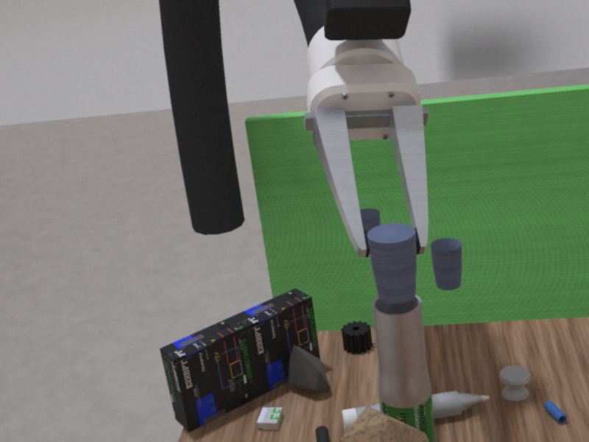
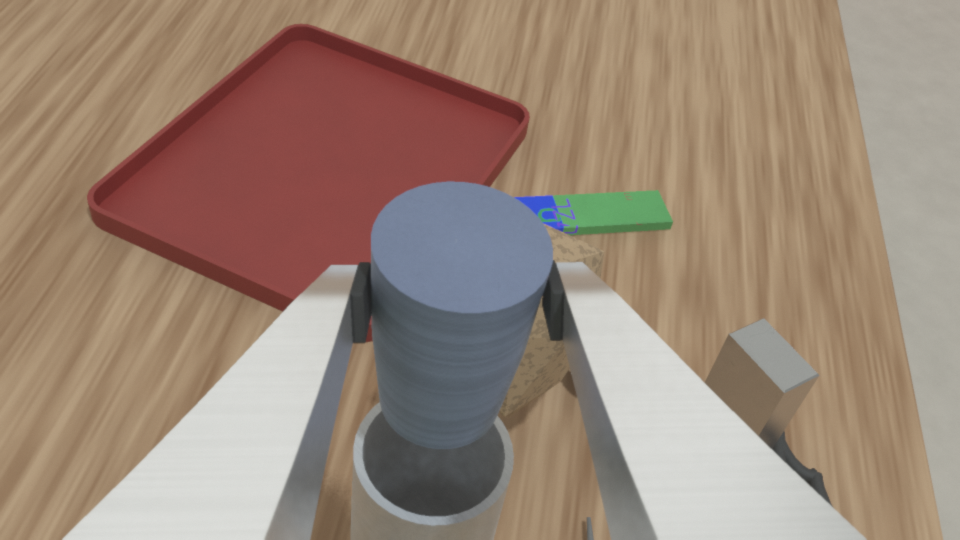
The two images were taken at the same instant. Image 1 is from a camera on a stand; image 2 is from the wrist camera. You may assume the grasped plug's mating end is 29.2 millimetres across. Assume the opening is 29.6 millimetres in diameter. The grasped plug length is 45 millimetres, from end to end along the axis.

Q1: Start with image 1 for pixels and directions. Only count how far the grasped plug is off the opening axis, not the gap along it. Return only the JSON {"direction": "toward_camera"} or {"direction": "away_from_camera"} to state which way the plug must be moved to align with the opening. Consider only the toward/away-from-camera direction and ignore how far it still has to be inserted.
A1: {"direction": "away_from_camera"}
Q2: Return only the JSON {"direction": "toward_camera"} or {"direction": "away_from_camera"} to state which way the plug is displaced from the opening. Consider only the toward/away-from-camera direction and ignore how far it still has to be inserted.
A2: {"direction": "toward_camera"}
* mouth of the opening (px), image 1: (396, 303)
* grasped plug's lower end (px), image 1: (396, 294)
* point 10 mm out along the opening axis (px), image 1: (395, 290)
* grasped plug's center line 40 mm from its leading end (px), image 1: (391, 240)
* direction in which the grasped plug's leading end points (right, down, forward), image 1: [0.13, 0.91, 0.38]
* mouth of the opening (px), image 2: (434, 451)
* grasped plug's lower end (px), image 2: (439, 397)
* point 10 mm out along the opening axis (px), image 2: (438, 424)
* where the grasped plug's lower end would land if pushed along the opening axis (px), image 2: (435, 424)
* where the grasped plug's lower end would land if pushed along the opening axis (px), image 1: (398, 307)
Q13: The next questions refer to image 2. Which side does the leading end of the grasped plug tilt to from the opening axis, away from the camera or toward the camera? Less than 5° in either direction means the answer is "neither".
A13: neither
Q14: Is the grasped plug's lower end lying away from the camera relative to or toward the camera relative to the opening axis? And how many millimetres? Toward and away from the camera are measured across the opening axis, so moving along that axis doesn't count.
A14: away, 6.6 mm
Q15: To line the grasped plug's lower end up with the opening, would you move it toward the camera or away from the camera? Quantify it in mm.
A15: toward, 6.6 mm
